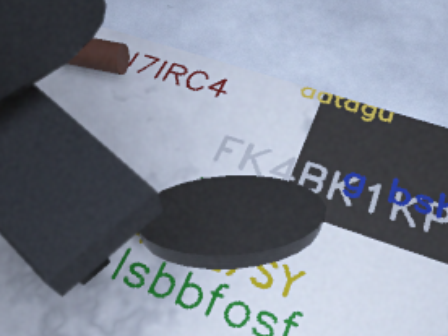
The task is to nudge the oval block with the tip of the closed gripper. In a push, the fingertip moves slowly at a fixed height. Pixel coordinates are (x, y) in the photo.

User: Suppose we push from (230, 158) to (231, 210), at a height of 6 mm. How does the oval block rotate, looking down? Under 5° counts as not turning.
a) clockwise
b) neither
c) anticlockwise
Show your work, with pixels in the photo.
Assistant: In the photo, it goes mostly down.
The center of mass is at (231, 221).
The push's line passes through the center of mass.
Pushing down, through the center of mass, slides it with almost no turn.
Answer: b
